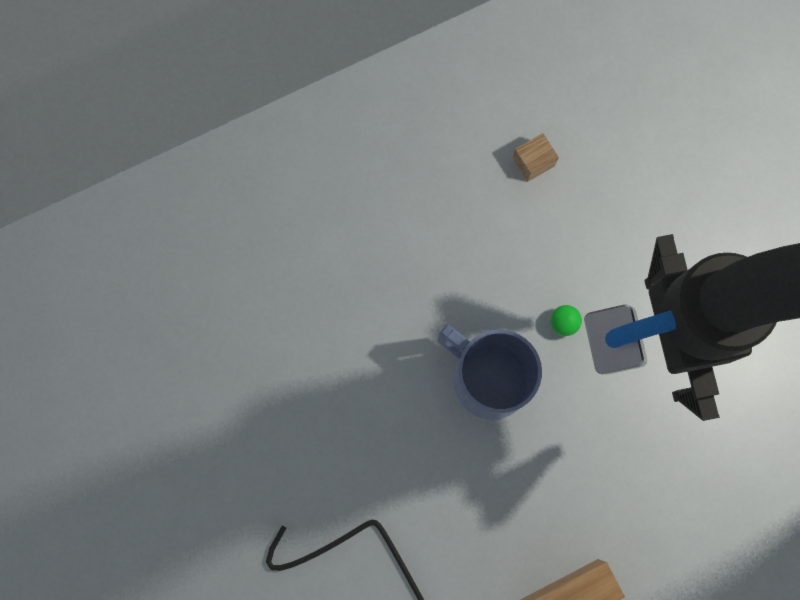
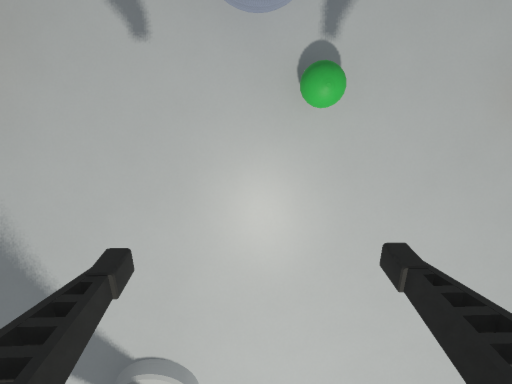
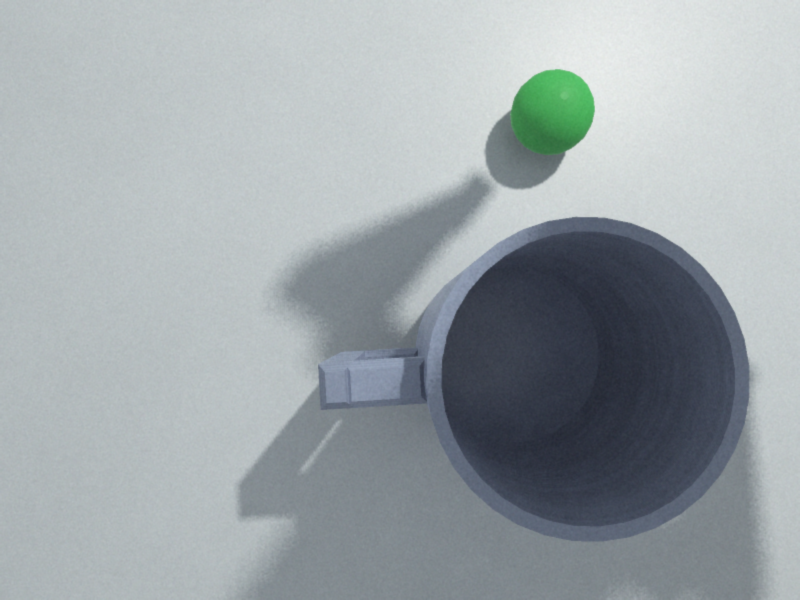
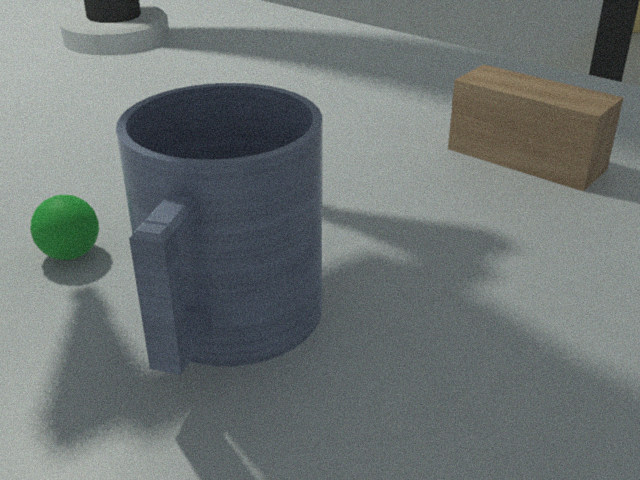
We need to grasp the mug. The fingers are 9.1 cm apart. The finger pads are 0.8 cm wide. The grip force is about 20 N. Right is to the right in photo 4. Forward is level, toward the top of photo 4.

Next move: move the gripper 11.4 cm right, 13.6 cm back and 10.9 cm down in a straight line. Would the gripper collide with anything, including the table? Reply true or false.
true
